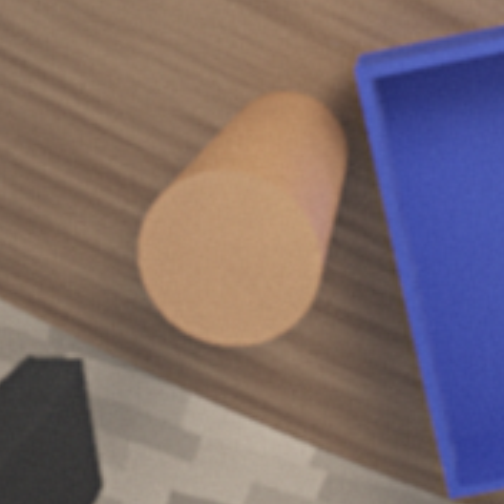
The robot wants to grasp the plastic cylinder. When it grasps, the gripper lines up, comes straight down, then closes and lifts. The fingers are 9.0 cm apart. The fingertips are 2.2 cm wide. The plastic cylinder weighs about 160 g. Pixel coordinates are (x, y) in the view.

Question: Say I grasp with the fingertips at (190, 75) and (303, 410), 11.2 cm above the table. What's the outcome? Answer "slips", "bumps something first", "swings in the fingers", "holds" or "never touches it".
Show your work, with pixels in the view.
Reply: Way in: clear.
The fingers overlap it by 0.5 cm from their tips.
Width at the pads: 4.4 cm
Once gripped, the pads press on it head-on.
Weight: about 160 g
Center of mass: (262, 195), 0.4 cm horizontally from the middle of where it's gripped
The pads can hold that.
Answer: holds
